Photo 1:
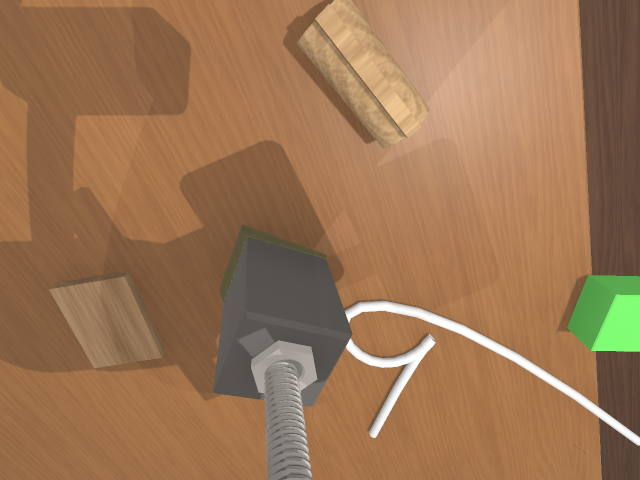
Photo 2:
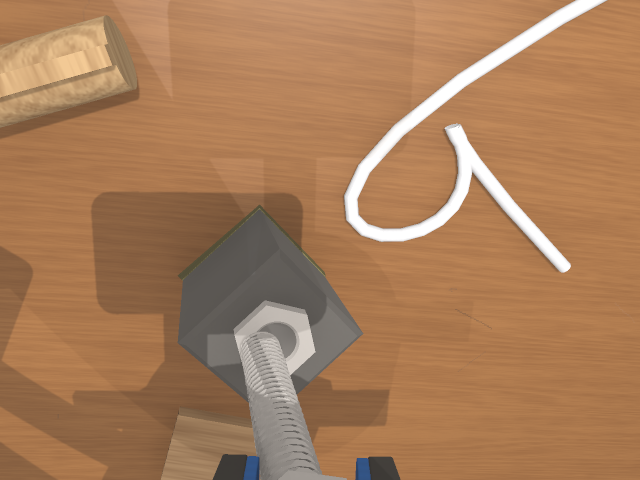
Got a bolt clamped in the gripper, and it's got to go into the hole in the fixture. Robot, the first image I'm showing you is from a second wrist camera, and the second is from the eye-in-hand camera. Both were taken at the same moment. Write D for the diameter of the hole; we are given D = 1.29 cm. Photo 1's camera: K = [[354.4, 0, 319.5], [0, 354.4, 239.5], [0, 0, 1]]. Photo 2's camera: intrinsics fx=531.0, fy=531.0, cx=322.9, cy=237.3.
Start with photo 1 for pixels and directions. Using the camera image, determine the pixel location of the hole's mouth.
(285, 374)
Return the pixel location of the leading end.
(281, 373)
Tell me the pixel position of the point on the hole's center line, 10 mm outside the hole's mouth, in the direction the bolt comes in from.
(287, 397)
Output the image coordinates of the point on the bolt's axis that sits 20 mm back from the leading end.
(285, 425)
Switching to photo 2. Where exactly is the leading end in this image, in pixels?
(260, 348)
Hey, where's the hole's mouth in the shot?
(275, 343)
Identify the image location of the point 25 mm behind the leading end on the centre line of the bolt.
(271, 394)
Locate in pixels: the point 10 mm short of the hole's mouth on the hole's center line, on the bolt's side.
(280, 359)
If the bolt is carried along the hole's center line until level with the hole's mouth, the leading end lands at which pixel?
(259, 343)
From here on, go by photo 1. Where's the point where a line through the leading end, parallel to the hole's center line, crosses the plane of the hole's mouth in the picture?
(280, 365)
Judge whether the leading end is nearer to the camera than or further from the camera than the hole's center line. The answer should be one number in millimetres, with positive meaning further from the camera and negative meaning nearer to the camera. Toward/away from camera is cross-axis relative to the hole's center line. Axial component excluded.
-4.8
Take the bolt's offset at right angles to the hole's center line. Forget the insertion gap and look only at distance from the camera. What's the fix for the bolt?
Move it away from the camera.
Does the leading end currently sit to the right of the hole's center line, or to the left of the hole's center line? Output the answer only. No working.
left
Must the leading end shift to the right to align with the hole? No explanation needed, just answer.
yes
